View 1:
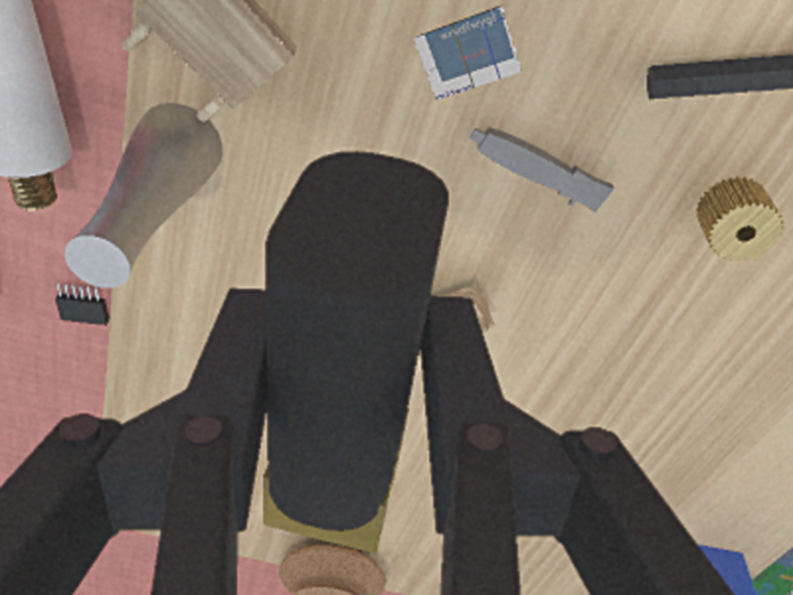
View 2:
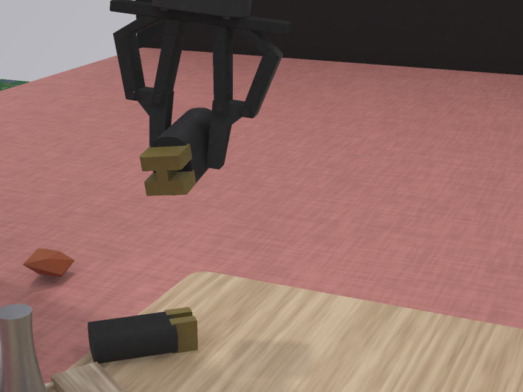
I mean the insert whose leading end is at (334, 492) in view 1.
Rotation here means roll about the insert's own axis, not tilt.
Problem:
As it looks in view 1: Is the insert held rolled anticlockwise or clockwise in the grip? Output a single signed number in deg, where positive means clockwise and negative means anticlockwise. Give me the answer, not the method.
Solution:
13
